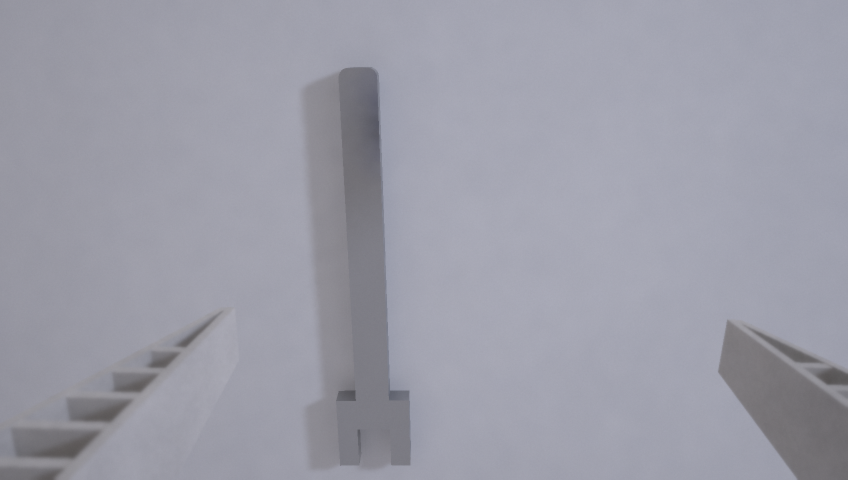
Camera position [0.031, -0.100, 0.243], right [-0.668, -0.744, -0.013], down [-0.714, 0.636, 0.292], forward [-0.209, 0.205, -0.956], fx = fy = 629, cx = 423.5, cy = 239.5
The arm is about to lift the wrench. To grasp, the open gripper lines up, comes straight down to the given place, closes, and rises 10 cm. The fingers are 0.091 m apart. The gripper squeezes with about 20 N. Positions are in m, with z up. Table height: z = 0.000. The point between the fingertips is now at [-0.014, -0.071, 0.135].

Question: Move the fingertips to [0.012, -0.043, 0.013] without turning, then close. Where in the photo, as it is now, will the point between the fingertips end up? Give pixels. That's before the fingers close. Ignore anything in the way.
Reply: [353, 193]

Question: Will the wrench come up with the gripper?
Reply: No

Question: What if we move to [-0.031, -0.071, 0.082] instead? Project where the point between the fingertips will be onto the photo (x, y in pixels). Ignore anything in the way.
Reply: [505, 295]

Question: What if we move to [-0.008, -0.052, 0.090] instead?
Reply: [394, 292]

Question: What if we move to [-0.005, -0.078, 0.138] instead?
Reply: [476, 291]

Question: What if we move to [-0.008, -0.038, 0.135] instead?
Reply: [331, 420]

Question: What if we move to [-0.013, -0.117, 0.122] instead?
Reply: [651, 165]

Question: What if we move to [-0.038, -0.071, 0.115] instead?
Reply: [543, 374]

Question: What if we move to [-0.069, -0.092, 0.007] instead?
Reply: [587, 259]
